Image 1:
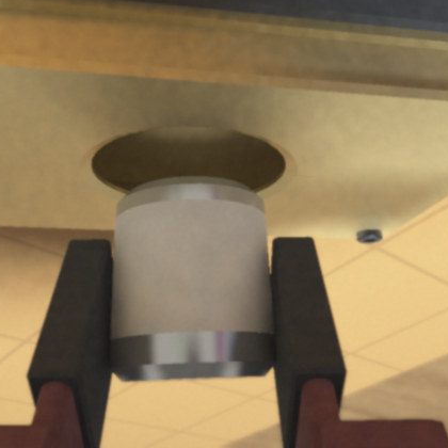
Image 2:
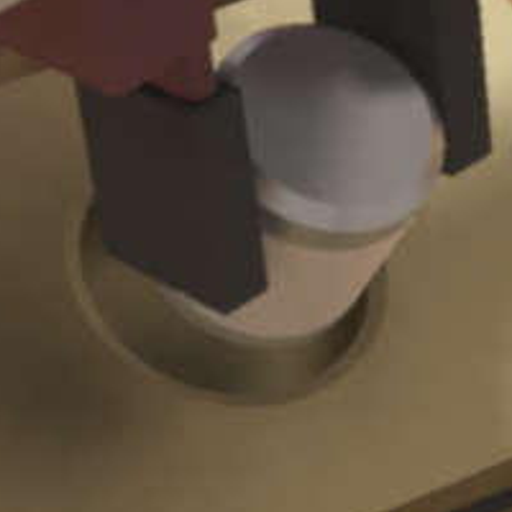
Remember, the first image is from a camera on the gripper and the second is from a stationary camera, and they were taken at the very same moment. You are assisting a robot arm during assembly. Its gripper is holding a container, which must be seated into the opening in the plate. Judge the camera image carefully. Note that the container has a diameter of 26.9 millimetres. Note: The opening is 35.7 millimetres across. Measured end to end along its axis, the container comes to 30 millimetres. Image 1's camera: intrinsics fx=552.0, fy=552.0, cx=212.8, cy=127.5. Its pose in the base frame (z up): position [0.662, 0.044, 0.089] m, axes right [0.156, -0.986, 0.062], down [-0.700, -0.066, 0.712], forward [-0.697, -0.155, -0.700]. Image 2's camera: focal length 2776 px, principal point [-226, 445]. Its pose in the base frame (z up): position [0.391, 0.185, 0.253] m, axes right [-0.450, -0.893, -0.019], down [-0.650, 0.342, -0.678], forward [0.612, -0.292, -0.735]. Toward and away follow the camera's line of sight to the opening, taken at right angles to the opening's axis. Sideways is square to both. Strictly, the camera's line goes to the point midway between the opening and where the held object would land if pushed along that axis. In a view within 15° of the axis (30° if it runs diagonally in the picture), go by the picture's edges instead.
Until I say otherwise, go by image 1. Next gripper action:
It's lined up and straight, so slide it straight in.
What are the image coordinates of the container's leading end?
[190, 197]
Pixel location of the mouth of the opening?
[189, 175]
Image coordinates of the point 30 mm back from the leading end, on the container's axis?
[193, 376]
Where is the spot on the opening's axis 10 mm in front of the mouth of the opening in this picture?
[188, 228]
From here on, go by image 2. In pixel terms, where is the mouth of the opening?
[226, 260]
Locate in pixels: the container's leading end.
[246, 254]
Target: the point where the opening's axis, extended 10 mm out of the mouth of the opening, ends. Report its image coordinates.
[249, 216]
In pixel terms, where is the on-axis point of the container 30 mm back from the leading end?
[330, 117]
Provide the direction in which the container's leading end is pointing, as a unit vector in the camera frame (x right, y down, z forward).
[-0.16, 0.44, 0.89]
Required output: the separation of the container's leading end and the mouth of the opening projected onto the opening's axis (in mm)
3.7 mm
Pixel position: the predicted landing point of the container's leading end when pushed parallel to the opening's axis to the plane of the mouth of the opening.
[237, 270]
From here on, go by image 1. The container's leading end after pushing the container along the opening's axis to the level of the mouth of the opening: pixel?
[190, 179]
